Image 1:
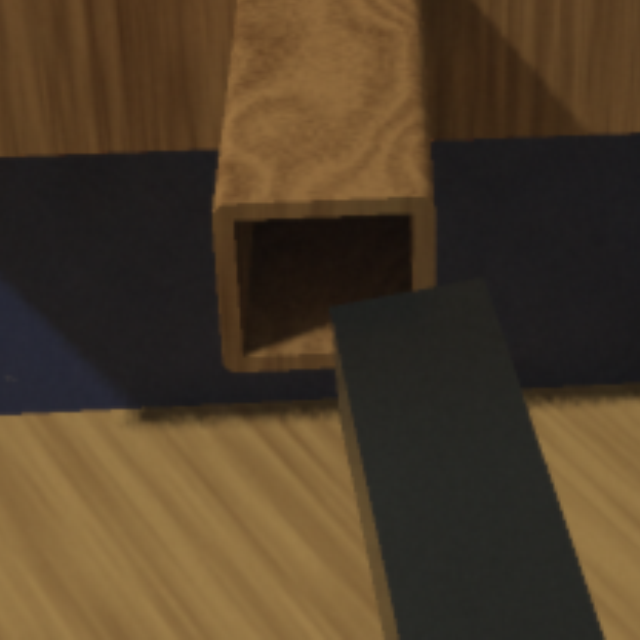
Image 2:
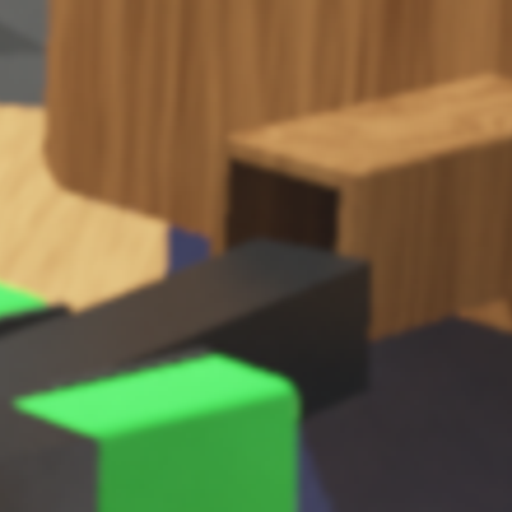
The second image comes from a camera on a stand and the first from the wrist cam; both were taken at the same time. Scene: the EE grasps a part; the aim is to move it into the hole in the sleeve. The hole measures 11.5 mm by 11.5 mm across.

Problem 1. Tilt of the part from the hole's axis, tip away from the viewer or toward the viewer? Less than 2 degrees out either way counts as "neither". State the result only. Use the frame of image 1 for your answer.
neither
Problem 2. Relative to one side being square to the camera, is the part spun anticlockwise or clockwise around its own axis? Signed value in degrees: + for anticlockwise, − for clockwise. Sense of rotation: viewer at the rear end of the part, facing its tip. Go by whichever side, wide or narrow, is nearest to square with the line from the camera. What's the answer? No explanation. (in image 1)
-8
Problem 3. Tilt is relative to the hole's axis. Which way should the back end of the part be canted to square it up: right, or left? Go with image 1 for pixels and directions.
It should be canted left.
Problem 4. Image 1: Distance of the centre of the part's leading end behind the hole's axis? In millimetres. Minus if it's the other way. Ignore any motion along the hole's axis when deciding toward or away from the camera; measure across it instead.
4
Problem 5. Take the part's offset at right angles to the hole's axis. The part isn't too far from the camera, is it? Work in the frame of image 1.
Yes, it is.
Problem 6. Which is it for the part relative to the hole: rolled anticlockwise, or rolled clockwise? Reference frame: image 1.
anticlockwise
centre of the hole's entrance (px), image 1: (326, 286)
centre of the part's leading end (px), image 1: (411, 351)
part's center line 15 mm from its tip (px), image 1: (459, 534)
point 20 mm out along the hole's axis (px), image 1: (321, 538)
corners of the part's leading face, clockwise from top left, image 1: (329, 307), (483, 277), (488, 393), (340, 423)
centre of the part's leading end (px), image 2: (313, 313)
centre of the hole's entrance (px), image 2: (279, 243)
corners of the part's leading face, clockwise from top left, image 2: (258, 238), (372, 260), (369, 389), (255, 365)
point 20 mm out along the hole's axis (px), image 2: (105, 290)
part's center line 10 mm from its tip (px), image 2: (244, 342)
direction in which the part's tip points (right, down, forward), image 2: [0.60, -0.11, 0.79]
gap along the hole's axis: 2 mm
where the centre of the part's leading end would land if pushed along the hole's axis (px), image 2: (331, 308)
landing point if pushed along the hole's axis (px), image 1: (410, 327)
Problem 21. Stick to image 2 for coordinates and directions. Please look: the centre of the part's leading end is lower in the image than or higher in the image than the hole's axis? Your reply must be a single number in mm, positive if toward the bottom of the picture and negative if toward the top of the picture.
6
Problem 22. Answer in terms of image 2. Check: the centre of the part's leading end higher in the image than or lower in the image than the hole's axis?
lower
